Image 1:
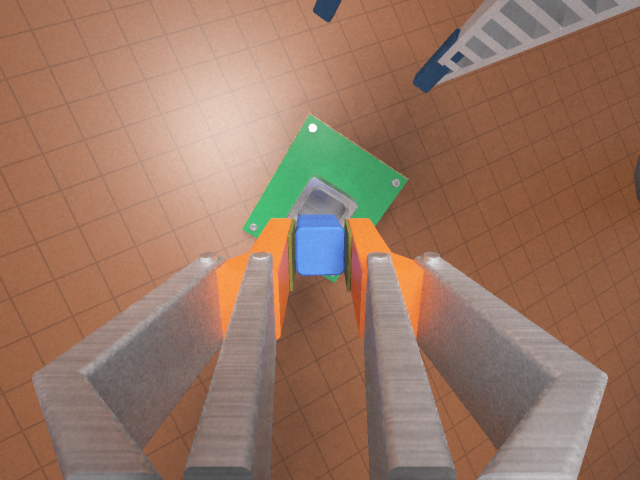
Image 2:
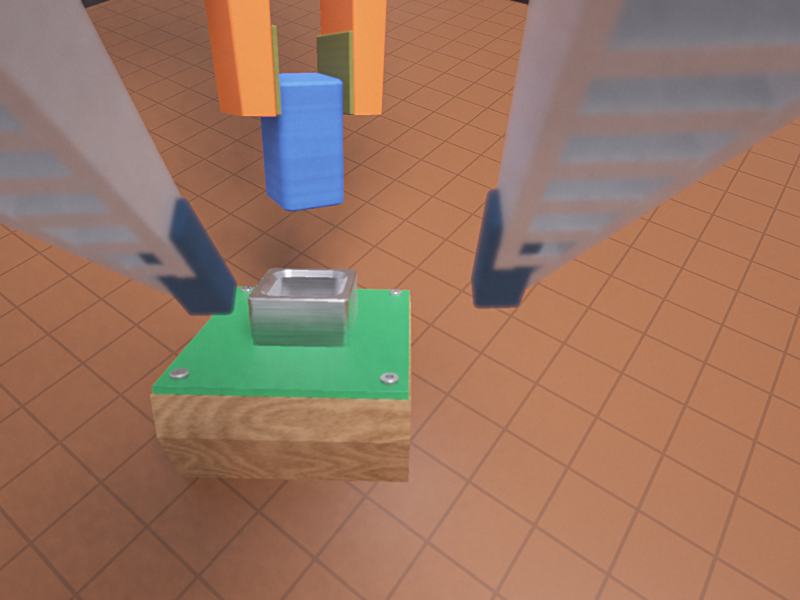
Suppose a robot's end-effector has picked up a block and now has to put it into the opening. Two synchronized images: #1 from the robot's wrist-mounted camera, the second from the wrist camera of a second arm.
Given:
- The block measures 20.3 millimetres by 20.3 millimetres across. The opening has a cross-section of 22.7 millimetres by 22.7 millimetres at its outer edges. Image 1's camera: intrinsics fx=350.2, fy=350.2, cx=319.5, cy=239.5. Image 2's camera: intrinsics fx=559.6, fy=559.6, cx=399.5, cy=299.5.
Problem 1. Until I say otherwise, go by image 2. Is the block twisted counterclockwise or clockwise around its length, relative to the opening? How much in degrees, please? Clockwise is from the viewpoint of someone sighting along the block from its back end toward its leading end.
32 degrees counterclockwise
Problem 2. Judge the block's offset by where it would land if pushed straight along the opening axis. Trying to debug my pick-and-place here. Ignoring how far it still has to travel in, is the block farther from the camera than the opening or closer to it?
Farther
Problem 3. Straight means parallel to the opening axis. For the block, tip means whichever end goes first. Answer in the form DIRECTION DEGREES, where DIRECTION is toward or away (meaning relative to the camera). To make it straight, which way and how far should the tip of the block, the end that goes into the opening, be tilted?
toward 7
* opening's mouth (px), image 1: [321, 213]
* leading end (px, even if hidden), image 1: [317, 234]
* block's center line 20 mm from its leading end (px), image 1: [318, 242]
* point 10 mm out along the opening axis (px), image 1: [321, 218]
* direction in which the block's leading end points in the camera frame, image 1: [-0.05, -0.22, 0.97]
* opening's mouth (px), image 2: [305, 282]
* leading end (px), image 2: [304, 199]
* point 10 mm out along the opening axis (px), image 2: [304, 253]
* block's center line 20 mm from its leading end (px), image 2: [302, 135]
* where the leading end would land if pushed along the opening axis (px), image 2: [308, 278]
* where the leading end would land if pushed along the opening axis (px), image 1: [317, 219]
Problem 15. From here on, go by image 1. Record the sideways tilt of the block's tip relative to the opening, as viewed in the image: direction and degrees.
Left, 3°
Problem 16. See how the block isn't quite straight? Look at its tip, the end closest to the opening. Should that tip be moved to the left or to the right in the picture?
Right
